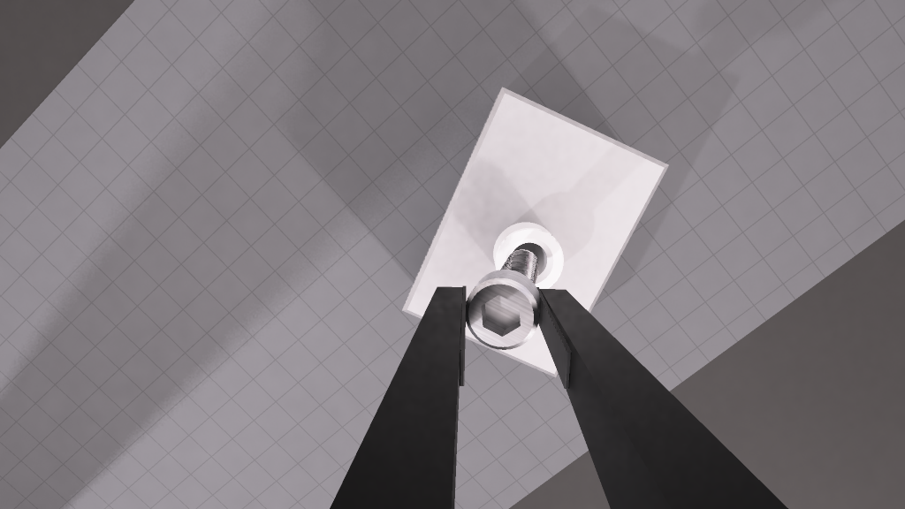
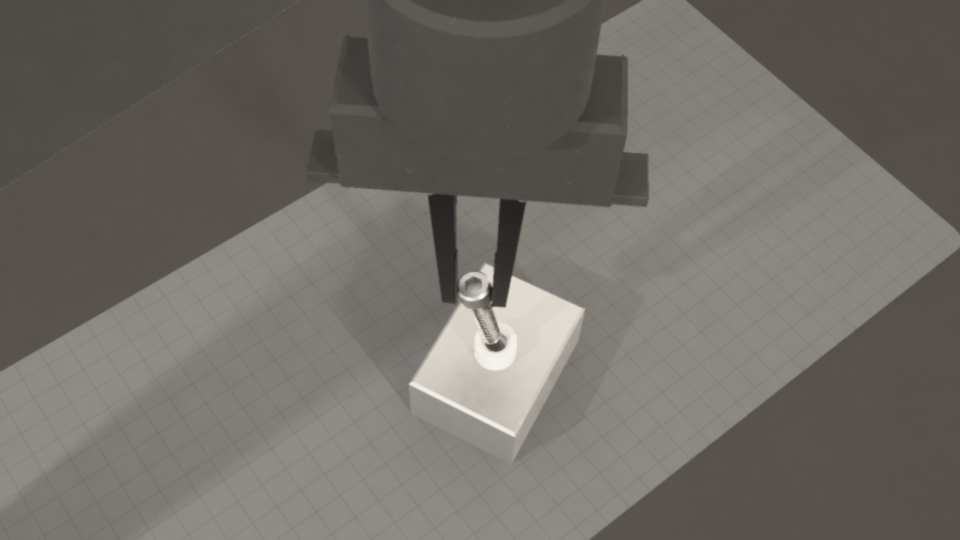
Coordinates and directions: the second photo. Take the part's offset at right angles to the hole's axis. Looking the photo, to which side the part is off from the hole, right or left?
Left
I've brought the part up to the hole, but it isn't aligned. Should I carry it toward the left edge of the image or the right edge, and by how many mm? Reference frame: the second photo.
The right edge, 2.5 mm
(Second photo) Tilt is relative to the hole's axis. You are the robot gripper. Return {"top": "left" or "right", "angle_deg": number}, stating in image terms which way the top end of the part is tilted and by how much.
{"top": "left", "angle_deg": 11}
